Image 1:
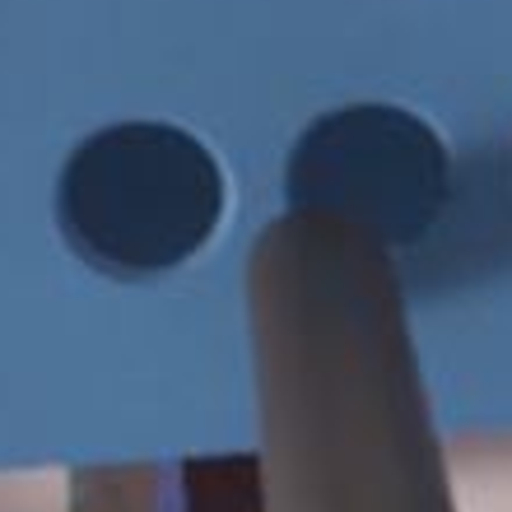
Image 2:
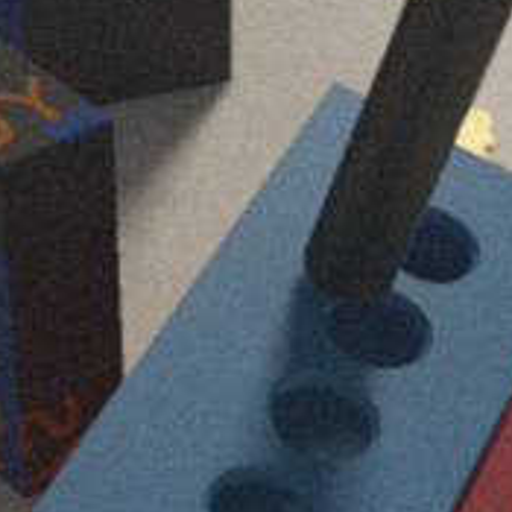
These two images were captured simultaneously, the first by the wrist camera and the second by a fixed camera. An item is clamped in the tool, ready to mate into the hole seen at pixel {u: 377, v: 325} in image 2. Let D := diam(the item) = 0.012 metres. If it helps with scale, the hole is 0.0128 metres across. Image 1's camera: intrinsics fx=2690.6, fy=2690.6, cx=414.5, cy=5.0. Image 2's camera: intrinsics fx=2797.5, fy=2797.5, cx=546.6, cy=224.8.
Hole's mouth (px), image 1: (373, 182)
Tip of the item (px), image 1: (317, 275)
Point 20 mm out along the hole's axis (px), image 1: (395, 268)
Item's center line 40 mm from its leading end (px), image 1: (356, 487)
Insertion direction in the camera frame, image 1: [-0.10, -0.25, 0.96]
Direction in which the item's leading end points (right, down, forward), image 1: [-0.10, -0.25, 0.96]
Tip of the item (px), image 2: (348, 266)
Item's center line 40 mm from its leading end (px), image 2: (448, 31)
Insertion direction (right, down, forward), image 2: [-0.34, 0.69, 0.64]
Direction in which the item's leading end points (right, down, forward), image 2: [-0.33, 0.69, 0.64]
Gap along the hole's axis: 2.1 mm
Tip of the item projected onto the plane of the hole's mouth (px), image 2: (344, 278)
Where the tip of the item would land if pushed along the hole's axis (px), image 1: (316, 266)

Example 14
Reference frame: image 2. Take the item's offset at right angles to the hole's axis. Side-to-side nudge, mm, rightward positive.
6.2 mm

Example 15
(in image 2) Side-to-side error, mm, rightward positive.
-6.2 mm

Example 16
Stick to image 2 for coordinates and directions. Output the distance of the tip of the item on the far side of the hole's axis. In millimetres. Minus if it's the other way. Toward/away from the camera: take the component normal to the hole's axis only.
5.6

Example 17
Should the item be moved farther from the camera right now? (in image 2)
No
